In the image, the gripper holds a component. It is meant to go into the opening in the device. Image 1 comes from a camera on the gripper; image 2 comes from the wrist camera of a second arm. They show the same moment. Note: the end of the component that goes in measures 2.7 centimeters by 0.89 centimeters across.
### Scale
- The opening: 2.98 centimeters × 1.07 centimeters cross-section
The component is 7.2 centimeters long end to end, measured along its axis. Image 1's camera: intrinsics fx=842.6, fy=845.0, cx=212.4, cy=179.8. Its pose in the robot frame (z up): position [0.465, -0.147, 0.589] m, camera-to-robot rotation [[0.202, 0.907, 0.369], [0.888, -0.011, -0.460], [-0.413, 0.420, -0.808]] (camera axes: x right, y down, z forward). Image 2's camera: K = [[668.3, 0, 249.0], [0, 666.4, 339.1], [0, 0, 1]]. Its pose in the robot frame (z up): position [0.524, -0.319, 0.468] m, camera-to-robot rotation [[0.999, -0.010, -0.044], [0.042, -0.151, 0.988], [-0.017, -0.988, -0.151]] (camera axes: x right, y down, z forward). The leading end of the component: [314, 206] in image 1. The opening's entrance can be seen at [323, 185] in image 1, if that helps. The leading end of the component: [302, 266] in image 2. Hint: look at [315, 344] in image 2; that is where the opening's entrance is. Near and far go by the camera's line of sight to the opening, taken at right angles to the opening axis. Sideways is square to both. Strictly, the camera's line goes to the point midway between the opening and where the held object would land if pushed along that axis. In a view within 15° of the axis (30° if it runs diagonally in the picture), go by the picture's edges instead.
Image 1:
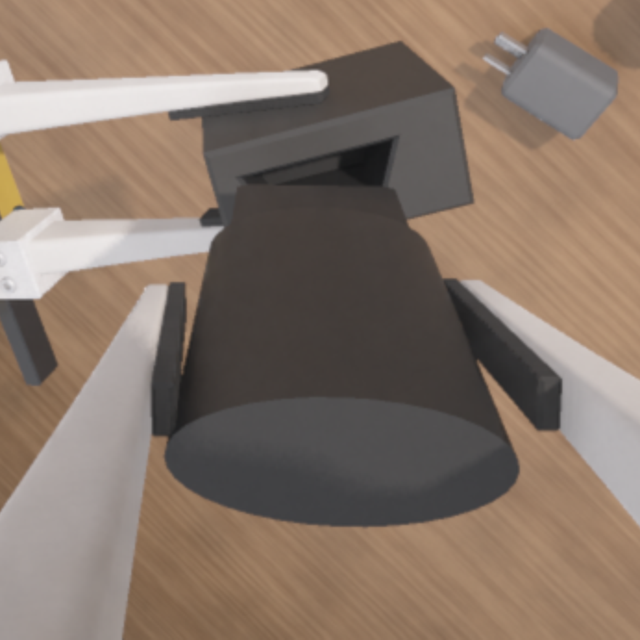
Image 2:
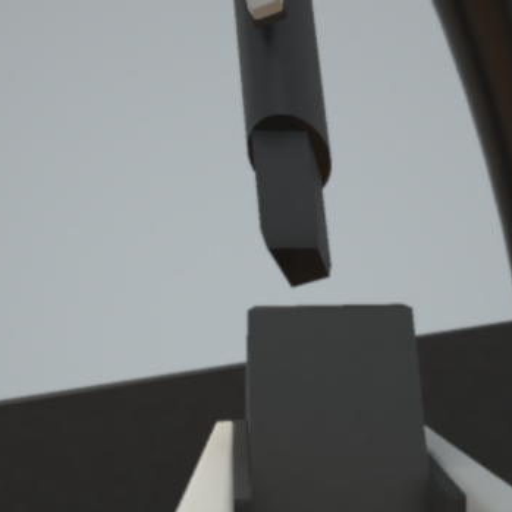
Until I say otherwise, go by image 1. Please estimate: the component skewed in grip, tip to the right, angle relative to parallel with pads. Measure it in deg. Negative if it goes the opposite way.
+5
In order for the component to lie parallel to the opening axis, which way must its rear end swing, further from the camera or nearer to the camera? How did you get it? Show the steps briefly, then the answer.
If it were straight, the component would be seen about 24° from end-on
It's seen about 20° from end-on
Its rear end leans 24 - 20 = 4° nearer to the camera, so its tip points further from the camera
So: further
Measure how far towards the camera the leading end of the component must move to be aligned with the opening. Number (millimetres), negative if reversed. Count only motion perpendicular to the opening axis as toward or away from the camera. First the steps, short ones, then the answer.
Image 1: tip at [314, 206], opening at [323, 185]
Image 2: tip at [302, 266], opening at [315, 344]
Let g be the gap along the axis, d the offset away from image 1's camera, and s the offset to the right in image 1
s ≈ -3.0 mm
In image 1 it looks 2.9 mm out along the axis: 0.38 g + 0.92 d + 0.02 s = 2.9
In image 2 it looks 13.9 mm out along the axis: 0.96 g - 0.07 d - 0.28 s = 13.9
Solving: g = 13.4 mm, d = -2.3 mm
So: -2.3
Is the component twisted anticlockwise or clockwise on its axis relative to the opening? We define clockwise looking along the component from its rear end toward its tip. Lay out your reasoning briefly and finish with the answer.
Across its tip, its midline runs from [249, 205] to [379, 207]
Matched to the opening, that would run from [251, 220] to [378, 192]
So it's rolled about 14° clockwise
So: clockwise
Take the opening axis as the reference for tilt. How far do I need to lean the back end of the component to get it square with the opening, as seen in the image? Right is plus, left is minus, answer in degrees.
4°
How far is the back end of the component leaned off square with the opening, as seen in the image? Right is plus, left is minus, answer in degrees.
-4°
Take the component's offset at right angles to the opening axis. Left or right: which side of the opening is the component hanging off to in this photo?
left
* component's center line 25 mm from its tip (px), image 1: [319, 264]
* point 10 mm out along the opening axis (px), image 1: [331, 204]
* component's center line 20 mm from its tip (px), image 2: [291, 164]
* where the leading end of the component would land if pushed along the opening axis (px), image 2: [305, 339]
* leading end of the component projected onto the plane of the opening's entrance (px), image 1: [305, 180]
